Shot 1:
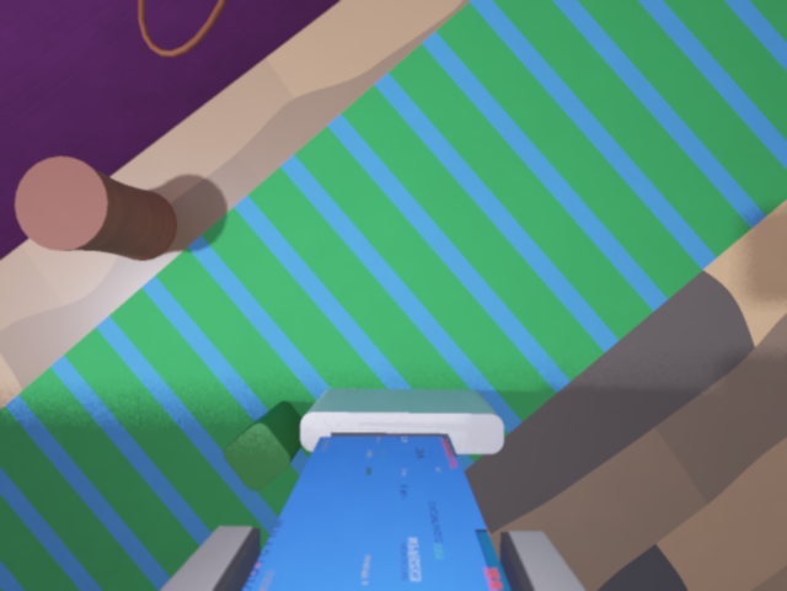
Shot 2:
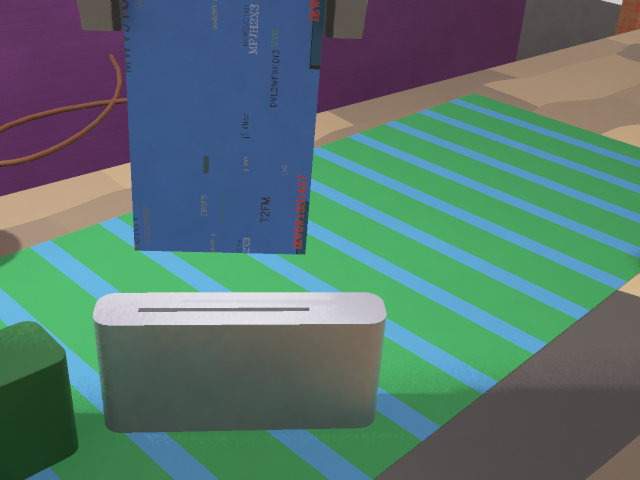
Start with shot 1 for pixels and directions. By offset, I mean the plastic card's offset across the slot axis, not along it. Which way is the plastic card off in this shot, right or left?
It's off to the left.
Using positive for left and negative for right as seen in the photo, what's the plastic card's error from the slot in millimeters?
+1.7 mm
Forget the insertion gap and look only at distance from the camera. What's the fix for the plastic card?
Move it away from the camera.
